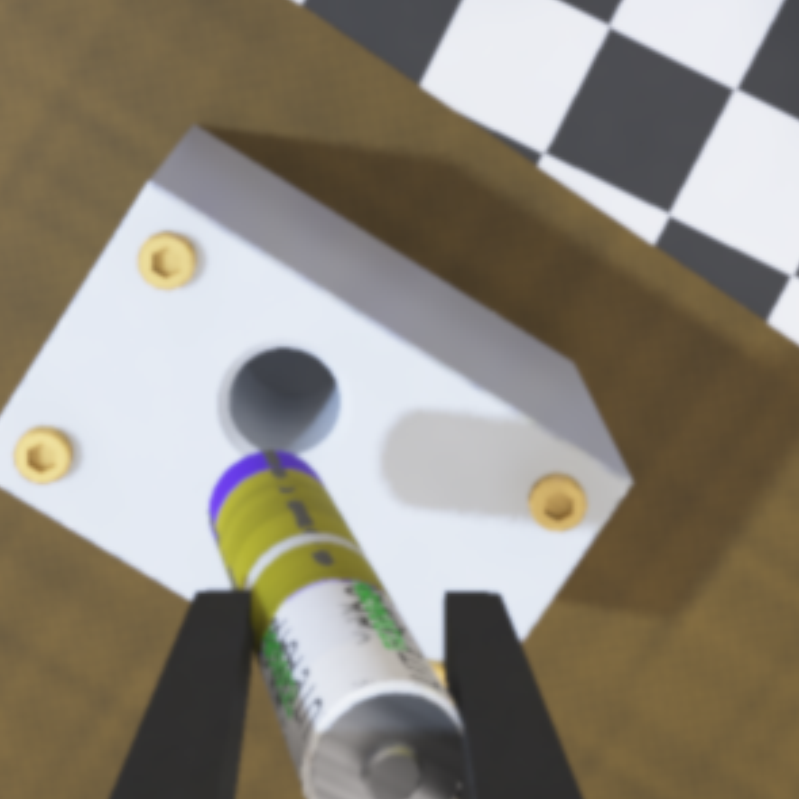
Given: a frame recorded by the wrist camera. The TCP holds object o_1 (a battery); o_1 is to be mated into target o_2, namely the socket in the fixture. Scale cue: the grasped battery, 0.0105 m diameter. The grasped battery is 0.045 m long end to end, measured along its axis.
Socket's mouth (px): (284, 405)
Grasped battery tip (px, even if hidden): (267, 506)
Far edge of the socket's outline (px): (276, 459)
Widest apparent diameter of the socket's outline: 114 px
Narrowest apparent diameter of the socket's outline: 109 px
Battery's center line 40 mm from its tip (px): (373, 734)
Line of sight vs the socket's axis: 18°
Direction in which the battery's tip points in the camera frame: [-0.22, -0.14, 0.96]
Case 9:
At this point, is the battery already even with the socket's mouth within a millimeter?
No
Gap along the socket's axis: 18.5 mm
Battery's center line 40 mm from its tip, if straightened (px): (232, 743)
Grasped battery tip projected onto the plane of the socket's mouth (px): (277, 438)
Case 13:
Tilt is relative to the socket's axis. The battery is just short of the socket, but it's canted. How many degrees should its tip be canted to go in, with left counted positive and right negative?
-12°
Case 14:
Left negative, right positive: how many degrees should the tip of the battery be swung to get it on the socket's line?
12°
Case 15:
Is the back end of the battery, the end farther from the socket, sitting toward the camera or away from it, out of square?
Toward the camera
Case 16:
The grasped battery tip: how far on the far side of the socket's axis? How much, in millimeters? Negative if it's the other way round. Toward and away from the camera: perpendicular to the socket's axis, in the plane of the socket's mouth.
3.4
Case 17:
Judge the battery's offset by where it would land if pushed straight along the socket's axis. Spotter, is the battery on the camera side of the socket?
No
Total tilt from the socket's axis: 13°
